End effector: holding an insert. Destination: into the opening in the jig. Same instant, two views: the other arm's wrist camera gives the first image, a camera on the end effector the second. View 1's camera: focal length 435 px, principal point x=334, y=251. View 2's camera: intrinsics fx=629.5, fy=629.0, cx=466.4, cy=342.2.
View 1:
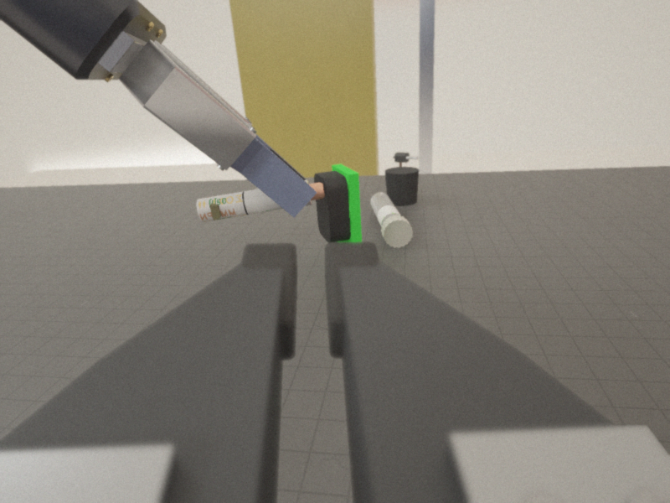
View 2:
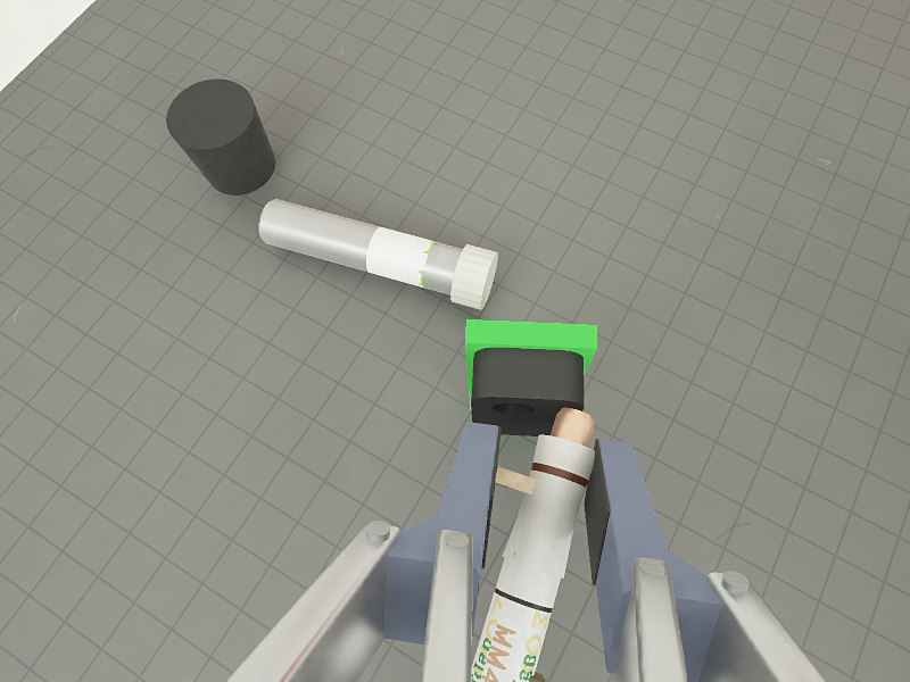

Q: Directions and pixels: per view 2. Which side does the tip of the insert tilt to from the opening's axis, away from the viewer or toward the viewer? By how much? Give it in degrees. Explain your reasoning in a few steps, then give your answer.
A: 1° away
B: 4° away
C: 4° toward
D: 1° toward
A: If it were straight, the insert would be seen about 75° from end-on
It's seen about 79° from end-on
Its back end leans 79 - 75 = 4° away from the viewer, so its tip points toward the viewer
Answer: C
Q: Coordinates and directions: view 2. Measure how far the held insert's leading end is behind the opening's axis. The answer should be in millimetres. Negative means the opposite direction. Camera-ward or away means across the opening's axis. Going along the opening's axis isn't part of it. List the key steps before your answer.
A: View 2: tip at x=577, y=413, opening at x=513, y=408
View 1: tip at x=323, y=190, opening at x=319, y=191
Let g be the gap along the axis, d the offset away from view 2's camera, and s the offset to the right in view 2
s ≈ 17.5 mm
In view 2 it looks 0.4 mm out along the axis: 0.97 g + 0.26 d - 0.01 s = 0.4
In view 1 it looks -0.3 mm across the axis (down is positive): 0.98 d + 0.17 s = -0.3
Solving: g = 1.5 mm, d = -3.3 mm
Answer: -3.3
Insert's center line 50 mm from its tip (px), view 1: x=245, y=203
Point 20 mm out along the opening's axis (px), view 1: x=290, y=195
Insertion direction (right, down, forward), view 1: [0.95, -0.18, 0.26]
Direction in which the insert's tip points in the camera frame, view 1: [0.99, -0.16, -0.02]
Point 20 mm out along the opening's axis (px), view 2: x=511, y=480
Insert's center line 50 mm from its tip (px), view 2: x=523, y=600
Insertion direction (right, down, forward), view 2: [0.06, -0.93, 0.36]
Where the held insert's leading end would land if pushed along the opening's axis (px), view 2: x=577, y=407
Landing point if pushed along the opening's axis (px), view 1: x=326, y=189
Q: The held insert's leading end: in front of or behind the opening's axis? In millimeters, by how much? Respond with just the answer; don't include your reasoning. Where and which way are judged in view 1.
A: In front, 17.8 mm
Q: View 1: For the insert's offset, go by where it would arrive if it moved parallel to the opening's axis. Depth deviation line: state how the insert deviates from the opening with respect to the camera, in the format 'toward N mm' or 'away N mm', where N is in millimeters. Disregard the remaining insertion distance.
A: toward 17.8 mm
